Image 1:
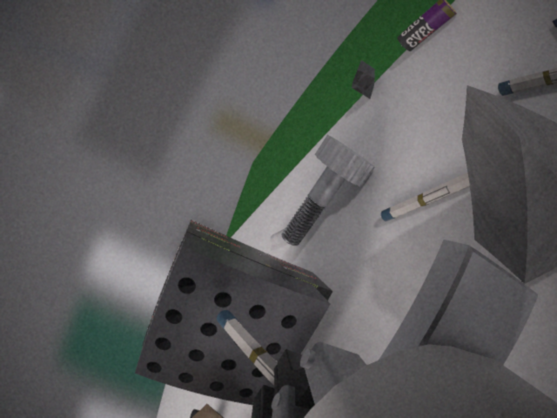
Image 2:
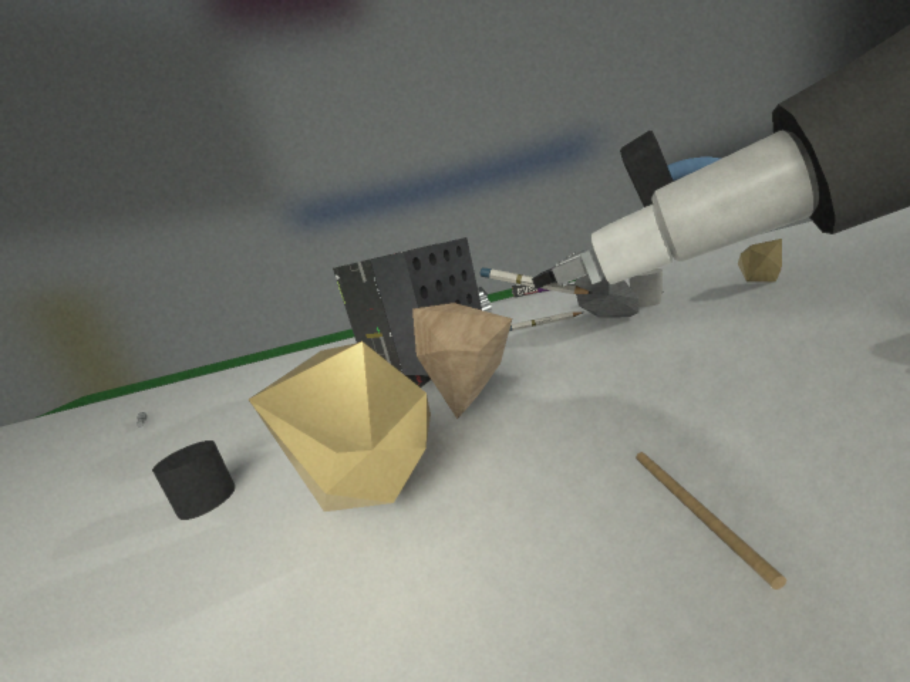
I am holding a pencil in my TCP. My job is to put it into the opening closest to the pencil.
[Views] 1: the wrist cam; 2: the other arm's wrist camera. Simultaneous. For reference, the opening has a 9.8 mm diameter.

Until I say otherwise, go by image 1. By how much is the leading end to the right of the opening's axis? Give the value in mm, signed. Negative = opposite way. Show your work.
Leading end at (223, 315), opening at (222, 299)
Gap along the axis ≈ 17.2 mm
Pushed straight in, it lands at (221, 300)
Its miss has a component of 1.6 px left
Scale that way ≈ 1.82 px/mm
Offset = 1.6 / 1.82 = 0.9 mm
Final answer: -0.9
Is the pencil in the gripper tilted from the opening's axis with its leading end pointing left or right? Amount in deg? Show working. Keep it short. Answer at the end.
Leading end at (223, 315)
30 mm back along its center line: (254, 351)
If it were straight, that would be at (229, 353)
The difference has a component of 26.2 px right
At about 2.52 px/mm, that's 26.2 / 2.52 = 10.4 mm
Its rear end leans asin(10.4 / 30) = 20° that way, so its leading end points left
Final answer: Left, 20°
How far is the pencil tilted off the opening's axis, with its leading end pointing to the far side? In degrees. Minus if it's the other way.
-5
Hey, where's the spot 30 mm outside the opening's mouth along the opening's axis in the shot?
(227, 329)
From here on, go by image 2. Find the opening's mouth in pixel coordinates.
(464, 275)
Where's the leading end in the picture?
(481, 271)
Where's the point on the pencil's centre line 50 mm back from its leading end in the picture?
(538, 282)
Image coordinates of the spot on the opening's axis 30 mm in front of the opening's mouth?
(494, 270)
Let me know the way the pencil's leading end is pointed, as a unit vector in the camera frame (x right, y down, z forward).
[-0.91, -0.24, 0.33]
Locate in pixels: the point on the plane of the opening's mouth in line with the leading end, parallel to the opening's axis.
(463, 274)
